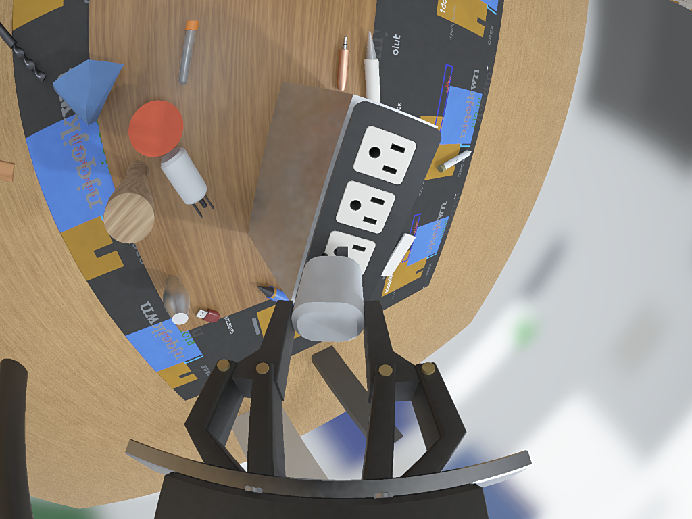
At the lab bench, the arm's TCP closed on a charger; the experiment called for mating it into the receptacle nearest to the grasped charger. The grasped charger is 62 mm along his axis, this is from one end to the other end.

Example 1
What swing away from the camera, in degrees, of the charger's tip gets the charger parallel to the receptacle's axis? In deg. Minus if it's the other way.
-1.3
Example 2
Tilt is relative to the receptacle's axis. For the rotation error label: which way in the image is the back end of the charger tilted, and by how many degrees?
Left, 1.7°
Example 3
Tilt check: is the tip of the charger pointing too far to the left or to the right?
right
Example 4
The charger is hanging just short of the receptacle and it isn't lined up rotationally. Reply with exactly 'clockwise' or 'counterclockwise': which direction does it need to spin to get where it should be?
clockwise
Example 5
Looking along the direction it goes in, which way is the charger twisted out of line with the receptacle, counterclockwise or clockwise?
It's twisted 17.8° counterclockwise out of line.
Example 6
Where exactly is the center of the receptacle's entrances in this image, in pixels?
(347, 254)
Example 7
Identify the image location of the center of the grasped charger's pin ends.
(334, 256)
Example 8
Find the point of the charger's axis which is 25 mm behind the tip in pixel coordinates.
(332, 279)
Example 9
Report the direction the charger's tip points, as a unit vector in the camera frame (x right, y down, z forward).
[0.01, -0.50, 0.87]
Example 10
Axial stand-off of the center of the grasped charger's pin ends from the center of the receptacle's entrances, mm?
2.1 mm
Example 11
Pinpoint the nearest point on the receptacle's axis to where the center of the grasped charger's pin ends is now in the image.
(347, 256)
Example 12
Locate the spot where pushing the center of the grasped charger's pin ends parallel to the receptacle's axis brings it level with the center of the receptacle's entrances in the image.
(334, 254)
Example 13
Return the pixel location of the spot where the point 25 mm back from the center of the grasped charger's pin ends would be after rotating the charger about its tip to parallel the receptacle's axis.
(333, 280)
